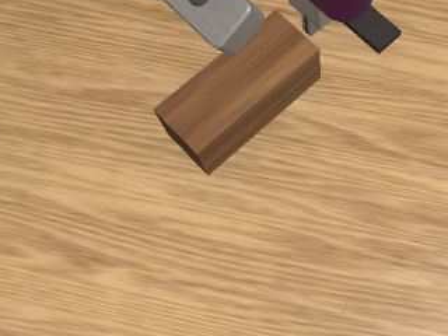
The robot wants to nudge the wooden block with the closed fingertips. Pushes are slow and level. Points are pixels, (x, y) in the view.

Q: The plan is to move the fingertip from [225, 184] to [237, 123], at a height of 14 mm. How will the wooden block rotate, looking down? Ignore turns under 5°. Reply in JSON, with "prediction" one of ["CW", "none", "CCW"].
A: {"prediction": "CW"}
